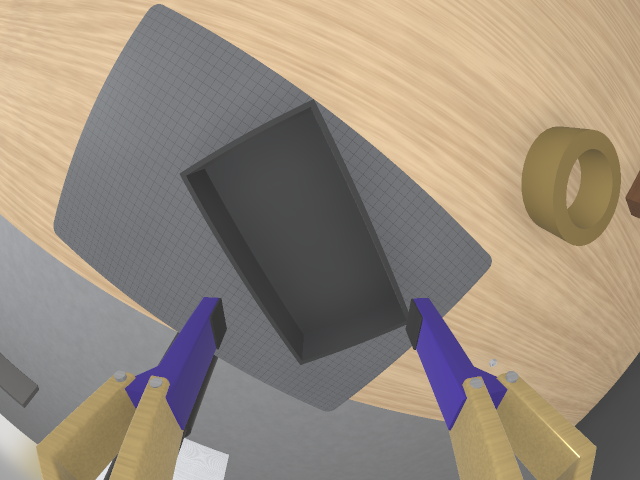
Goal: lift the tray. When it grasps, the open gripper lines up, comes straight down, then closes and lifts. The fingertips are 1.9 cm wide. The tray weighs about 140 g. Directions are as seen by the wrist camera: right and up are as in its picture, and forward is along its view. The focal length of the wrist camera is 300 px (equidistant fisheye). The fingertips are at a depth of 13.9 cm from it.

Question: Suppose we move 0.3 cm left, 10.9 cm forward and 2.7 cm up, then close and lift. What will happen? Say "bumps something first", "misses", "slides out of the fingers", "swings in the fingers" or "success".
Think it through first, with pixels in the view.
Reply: Open fingertips: [259, 250] and [367, 250]
Their height above the table: 1.3 cm
Way in: a finger hits the tray at [379, 254].
Answer: bumps something first

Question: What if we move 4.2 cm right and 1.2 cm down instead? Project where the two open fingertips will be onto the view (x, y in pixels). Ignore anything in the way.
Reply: [309, 340] and [479, 330]

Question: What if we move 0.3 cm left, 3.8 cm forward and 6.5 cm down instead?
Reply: [244, 392] and [380, 393]

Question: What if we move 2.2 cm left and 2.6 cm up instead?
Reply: [181, 259] and [364, 261]

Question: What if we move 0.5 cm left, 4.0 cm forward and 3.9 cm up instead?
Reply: [234, 235] and [382, 235]

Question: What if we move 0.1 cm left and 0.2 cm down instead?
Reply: [222, 317] and [406, 318]

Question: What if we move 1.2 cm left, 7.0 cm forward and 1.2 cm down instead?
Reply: [239, 306] and [363, 307]

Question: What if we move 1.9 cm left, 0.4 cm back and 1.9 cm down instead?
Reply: [189, 349] and [370, 355]

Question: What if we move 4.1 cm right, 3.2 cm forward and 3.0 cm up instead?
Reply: [309, 251] and [456, 251]
